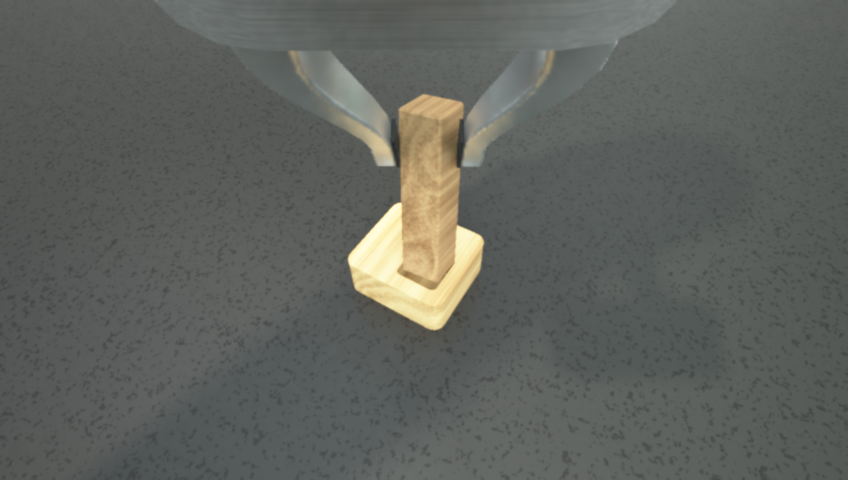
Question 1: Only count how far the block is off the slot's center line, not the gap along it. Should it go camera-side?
No.
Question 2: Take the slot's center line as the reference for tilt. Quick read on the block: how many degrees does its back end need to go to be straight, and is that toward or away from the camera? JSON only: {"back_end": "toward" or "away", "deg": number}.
{"back_end": "toward", "deg": 13.6}
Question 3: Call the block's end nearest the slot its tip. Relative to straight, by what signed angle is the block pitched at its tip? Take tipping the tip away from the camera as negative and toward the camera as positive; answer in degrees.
+13.6°
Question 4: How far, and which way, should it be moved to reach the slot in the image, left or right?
1 mm left
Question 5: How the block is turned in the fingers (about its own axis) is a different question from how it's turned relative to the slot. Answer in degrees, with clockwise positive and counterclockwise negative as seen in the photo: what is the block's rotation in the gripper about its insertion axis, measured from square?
+28.7°
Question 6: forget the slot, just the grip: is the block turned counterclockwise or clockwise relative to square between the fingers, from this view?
clockwise
